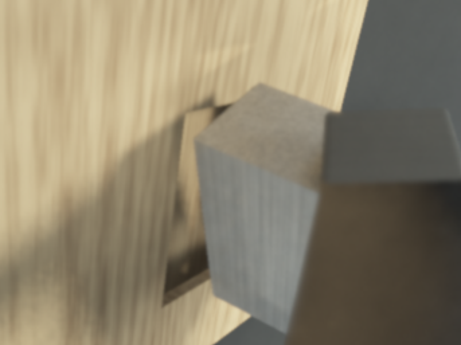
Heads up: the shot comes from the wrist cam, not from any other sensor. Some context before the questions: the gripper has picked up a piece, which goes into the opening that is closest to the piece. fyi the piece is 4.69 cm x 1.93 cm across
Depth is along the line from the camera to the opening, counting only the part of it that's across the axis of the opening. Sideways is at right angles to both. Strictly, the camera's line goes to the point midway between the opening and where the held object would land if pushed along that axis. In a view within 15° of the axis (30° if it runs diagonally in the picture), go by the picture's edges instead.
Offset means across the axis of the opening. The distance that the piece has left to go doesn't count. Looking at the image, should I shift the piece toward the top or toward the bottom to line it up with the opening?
Shift it toward the bottom of the image.
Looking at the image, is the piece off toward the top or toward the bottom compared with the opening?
It's off toward the top of the image.
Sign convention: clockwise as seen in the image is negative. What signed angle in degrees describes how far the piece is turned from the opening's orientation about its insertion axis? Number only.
18.6
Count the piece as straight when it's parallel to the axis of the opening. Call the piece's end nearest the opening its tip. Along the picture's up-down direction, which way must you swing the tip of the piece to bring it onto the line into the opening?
Upward
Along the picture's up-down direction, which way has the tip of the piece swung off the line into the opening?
Downward
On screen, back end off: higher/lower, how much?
Higher, 7.2°
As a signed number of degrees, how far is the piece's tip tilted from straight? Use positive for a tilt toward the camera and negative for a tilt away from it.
+8.4°
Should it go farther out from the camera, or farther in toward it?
Farther out from the camera, 5.9 mm.
